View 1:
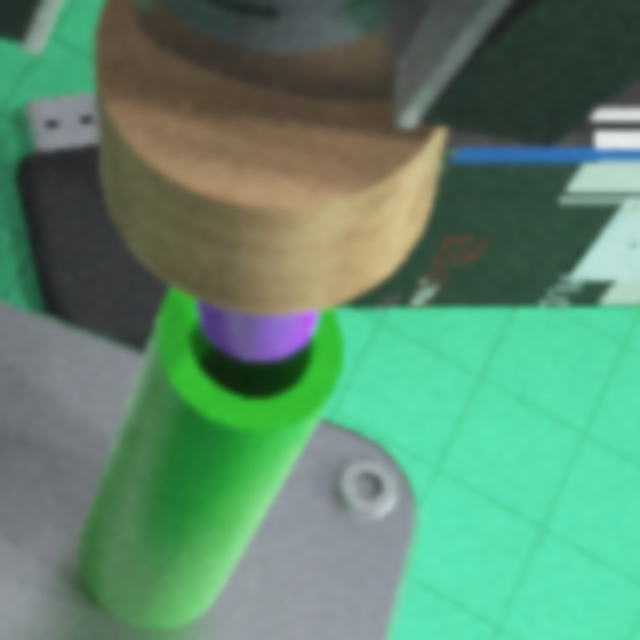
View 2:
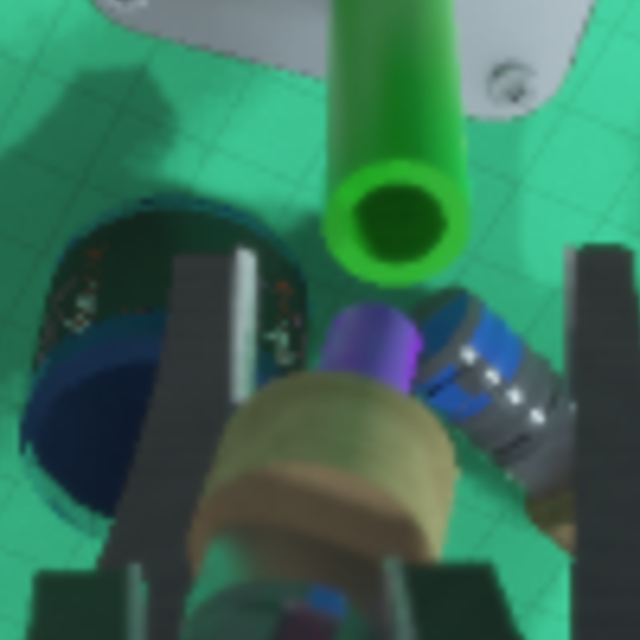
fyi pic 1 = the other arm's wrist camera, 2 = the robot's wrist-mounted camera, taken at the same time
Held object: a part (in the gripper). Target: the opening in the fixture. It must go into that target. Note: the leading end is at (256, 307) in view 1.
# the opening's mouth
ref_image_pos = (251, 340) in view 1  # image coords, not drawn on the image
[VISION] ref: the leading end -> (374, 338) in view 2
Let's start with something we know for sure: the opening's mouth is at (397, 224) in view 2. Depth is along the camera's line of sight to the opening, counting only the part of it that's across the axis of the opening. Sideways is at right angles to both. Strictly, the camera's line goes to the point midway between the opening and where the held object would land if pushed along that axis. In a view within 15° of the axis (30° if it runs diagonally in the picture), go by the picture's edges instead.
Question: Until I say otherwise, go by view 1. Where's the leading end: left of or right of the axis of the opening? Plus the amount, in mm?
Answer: left, 0.5 mm

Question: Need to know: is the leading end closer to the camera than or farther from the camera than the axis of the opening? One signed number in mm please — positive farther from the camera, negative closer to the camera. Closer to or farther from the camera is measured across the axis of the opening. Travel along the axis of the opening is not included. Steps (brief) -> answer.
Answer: View 1: leading end at (256, 307), opening at (251, 340)
View 2: leading end at (374, 338), opening at (397, 224)
Let g be the gap along the axis, d the offset away from view 1's camera, and s the offset to the right in view 1
s ≈ -0.5 mm
In view 1 it looks 1.9 mm out along the axis: 0.44 g + 0.9 d = 1.9
In view 2 it looks 9.1 mm out along the axis: 0.54 g - 0.76 d + 0.35 s = 9.1
Solving: g = 11.9 mm, d = -3.7 mm
Final answer: -3.7

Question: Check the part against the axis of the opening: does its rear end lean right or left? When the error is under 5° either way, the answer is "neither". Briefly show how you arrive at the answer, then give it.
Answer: Leading end at (256, 307)
30 mm back along its center line: (275, 27)
If it were straight, that would be at (376, 42)
The difference has a component of 97.9 px left
At about 21.45 px/mm, that's 97.9 / 21.45 = 4.6 mm
Its rear end leans asin(4.6 / 30) = 9° that way, so its leading end points right
Final answer: left
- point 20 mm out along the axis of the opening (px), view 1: (316, 199)
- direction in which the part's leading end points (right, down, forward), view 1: [0.07, 0.56, 0.82]
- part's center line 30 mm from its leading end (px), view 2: (306, 577)
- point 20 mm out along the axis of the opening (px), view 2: (400, 365)
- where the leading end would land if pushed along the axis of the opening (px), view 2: (374, 256)
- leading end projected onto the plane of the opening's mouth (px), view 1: (222, 384)
